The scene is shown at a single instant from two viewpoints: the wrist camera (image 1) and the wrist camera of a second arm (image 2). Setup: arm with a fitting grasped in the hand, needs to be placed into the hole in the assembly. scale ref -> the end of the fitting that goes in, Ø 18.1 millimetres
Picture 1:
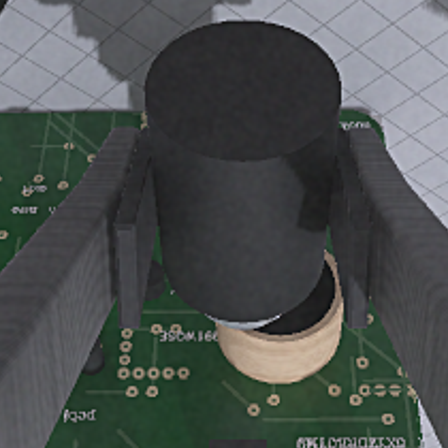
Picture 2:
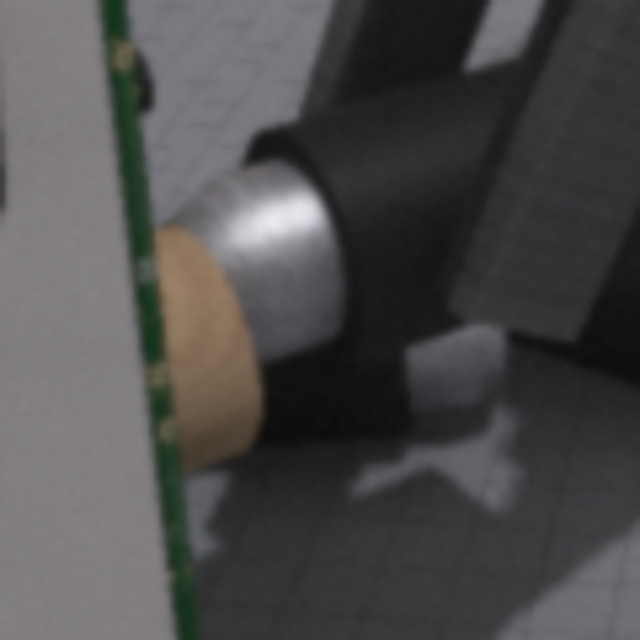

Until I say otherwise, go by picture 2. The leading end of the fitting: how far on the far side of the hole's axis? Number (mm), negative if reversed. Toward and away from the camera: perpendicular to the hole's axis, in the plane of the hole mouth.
4

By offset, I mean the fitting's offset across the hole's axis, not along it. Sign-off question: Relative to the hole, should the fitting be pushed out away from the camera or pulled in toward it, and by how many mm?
In toward the camera, 4 mm

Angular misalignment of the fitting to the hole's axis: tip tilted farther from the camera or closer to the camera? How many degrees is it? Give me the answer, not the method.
0.4 deg farther

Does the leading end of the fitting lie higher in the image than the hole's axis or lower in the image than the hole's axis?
Higher
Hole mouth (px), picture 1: (279, 285)
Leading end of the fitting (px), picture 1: (243, 294)
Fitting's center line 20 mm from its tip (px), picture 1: (243, 220)
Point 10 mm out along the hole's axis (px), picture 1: (280, 250)
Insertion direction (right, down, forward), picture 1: [0.01, 0.66, 0.75]
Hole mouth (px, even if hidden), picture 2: (206, 338)
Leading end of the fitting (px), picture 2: (186, 286)
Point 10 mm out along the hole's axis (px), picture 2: (300, 304)
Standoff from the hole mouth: 1 mm
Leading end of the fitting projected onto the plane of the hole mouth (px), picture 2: (175, 290)
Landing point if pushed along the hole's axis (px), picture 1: (243, 298)

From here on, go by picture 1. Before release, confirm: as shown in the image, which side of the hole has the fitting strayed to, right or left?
Left
